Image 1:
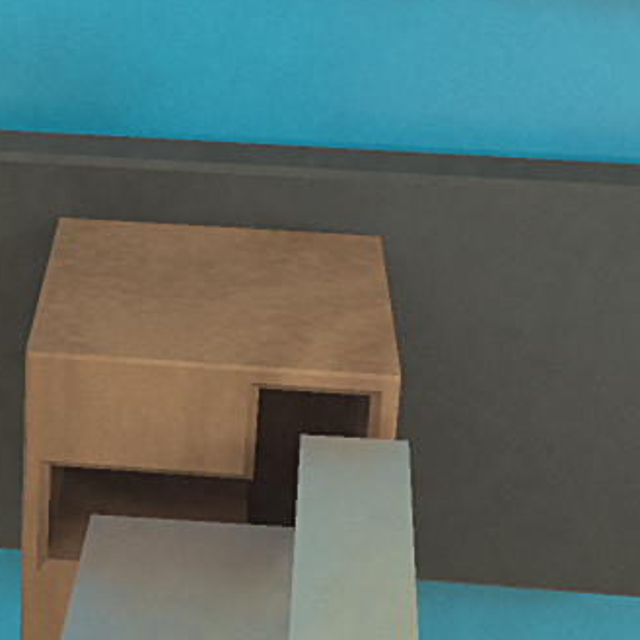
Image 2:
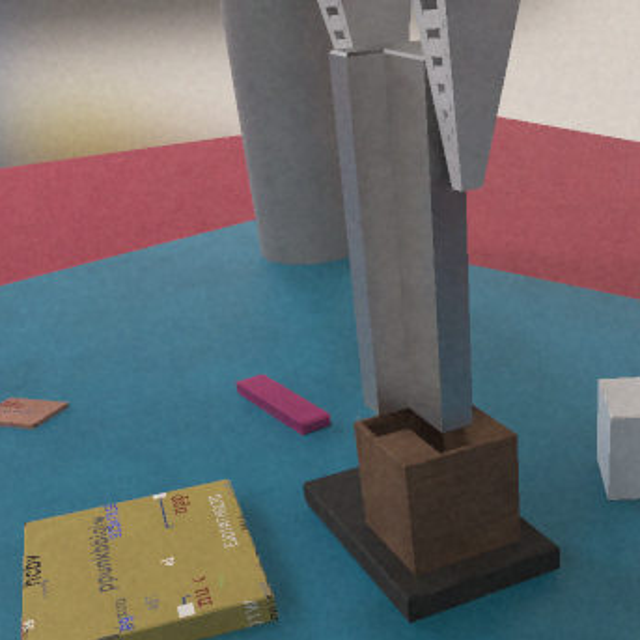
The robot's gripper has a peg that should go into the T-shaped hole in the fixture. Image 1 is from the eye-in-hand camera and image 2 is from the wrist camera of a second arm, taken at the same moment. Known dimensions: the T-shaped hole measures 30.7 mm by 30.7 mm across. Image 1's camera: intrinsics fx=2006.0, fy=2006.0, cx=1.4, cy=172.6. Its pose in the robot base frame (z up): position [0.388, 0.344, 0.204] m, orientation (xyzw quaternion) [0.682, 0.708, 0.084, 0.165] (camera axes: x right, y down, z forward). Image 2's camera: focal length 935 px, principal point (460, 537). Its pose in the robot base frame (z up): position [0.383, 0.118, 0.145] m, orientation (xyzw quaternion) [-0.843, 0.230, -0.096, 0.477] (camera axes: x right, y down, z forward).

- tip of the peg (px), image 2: (432, 411)
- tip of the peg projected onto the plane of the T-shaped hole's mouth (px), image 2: (432, 420)
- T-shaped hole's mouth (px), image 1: (202, 528)
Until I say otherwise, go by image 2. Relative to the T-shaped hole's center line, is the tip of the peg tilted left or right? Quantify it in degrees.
left, 1°
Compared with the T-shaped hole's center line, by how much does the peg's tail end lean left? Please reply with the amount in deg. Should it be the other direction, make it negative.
-1
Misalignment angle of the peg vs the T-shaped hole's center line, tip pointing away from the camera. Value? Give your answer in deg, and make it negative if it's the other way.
2
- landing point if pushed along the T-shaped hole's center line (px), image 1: (245, 550)
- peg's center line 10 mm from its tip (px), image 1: (239, 621)
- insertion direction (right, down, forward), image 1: [0.12, -0.34, 0.93]
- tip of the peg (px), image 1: (244, 565)
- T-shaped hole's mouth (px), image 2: (433, 427)
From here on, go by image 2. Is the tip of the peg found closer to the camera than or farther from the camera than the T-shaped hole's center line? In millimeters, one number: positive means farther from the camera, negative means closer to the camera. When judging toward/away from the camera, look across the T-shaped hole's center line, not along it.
4.8
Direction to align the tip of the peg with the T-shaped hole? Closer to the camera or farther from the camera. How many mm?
closer, 4.8 mm
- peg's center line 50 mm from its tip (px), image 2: (422, 242)
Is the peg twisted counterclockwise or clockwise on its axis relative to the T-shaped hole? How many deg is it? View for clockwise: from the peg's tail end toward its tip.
counterclockwise, 2°
